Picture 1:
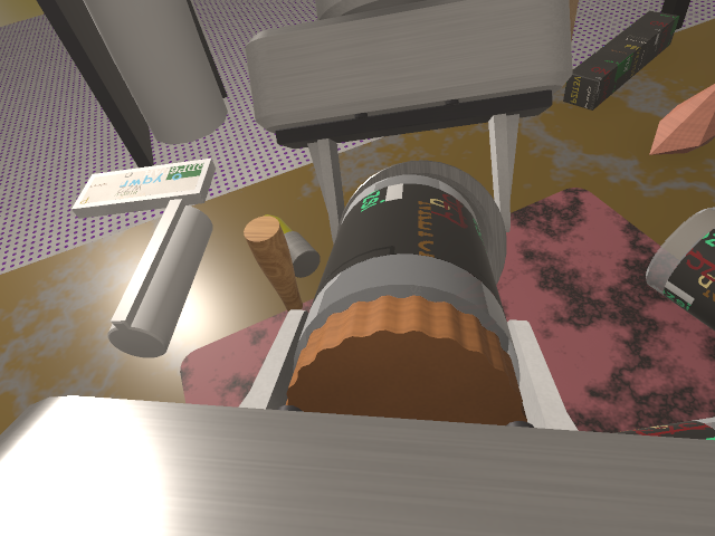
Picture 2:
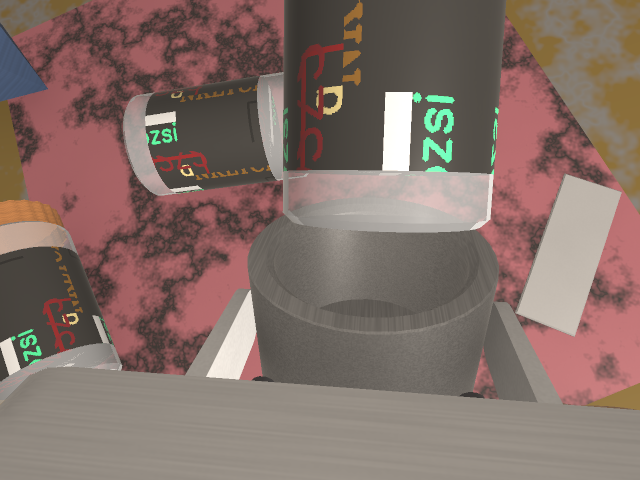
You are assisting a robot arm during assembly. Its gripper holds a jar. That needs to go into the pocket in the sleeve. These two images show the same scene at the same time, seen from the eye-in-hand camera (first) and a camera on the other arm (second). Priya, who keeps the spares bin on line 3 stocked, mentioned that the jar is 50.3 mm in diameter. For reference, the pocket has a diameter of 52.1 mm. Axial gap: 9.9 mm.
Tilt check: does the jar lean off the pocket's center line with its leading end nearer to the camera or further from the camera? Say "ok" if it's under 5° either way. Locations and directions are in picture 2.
nearer

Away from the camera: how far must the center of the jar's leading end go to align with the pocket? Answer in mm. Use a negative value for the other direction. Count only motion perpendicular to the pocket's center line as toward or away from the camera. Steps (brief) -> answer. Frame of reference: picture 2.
Leading end at [382, 221], pocket at [369, 248]
Gap along the axis ≈ 9.9 mm
Pushed straight in, it lands at [381, 254]
Its miss has a component of 5.8 px nearer to the camera
Scale that way ≈ 2.0 px/mm
Offset = 5.8 / 2.0 = 2.9 mm
So: 2.9

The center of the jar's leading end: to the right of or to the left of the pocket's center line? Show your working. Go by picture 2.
Leading end at [382, 221], pocket at [369, 248]
Gap along the axis ≈ 9.9 mm
Pushed straight in, it lands at [381, 254]
Its miss has a component of 11.7 px to the right
Scale that way ≈ 3.78 px/mm
Offset = 11.7 / 3.78 = 3.1 mm
So: right
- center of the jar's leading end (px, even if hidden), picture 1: [408, 239]
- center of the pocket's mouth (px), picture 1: [418, 246]
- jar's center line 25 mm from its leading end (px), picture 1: [407, 271]
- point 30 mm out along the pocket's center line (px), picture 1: [415, 249]
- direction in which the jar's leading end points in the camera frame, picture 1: [0.11, -0.46, 0.88]
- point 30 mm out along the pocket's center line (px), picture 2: [373, 139]
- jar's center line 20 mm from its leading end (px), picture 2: [386, 140]
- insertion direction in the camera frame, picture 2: [0.03, 0.86, 0.51]
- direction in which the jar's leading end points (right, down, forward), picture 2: [-0.02, 0.99, 0.13]
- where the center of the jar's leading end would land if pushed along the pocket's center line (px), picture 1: [410, 239]
